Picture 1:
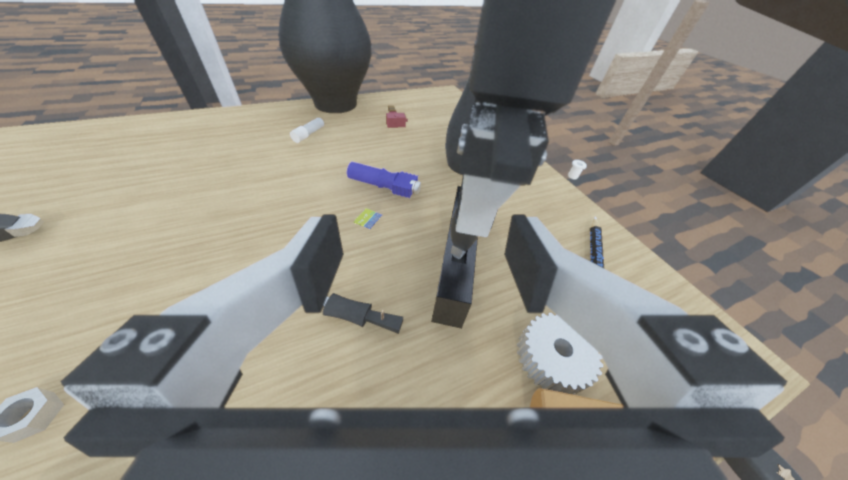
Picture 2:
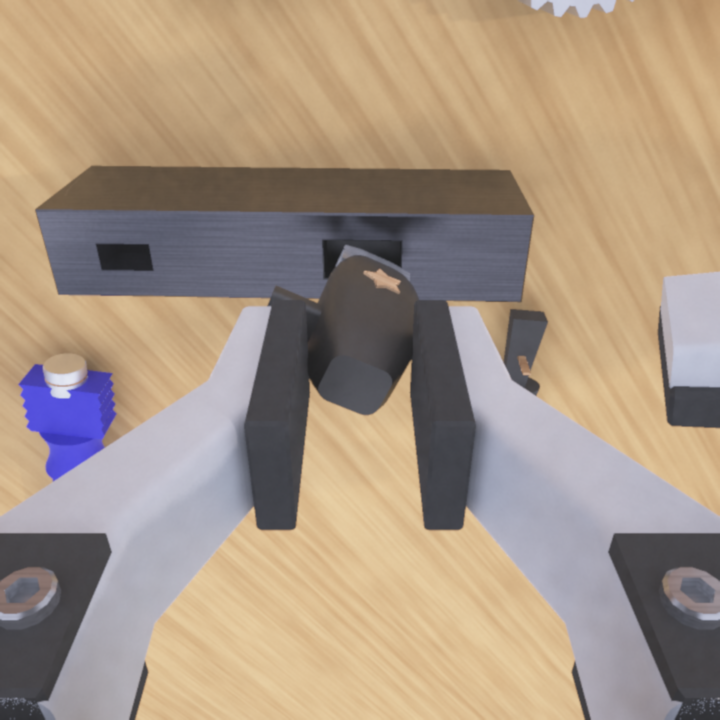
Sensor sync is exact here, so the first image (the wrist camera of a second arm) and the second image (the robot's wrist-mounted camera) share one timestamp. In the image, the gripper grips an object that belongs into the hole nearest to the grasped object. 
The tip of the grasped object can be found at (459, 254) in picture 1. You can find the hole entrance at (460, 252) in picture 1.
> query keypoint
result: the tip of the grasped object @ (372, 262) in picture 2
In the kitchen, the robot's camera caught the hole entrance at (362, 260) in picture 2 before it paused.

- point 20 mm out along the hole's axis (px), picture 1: (465, 232)
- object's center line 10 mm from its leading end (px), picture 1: (462, 244)
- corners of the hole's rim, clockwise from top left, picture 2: (323, 240), (401, 241), (400, 280), (324, 279)
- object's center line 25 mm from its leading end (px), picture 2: (365, 312)
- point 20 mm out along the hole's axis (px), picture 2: (359, 300)
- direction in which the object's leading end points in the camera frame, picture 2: [0.07, -0.52, 0.85]
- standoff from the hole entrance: 0.3 mm
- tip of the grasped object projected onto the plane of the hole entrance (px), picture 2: (372, 262)
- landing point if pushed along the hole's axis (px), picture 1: (459, 254)
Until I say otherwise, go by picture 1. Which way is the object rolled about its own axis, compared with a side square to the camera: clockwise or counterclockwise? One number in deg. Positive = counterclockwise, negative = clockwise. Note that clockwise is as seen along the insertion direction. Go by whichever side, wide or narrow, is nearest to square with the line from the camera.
-17.1
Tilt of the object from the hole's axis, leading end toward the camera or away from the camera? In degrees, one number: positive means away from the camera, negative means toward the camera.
-2.4
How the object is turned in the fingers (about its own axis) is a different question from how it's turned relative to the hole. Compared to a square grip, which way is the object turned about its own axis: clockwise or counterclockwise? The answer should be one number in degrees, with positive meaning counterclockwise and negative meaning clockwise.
-23.7
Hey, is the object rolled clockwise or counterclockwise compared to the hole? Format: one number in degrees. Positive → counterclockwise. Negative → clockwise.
-23.6
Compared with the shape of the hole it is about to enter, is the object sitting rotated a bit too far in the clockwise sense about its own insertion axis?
Yes
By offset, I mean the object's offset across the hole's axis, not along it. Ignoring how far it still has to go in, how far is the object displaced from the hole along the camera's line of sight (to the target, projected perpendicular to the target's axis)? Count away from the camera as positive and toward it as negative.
-2.4 mm
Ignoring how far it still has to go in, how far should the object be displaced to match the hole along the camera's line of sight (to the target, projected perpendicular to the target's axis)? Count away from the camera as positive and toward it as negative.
+2.4 mm
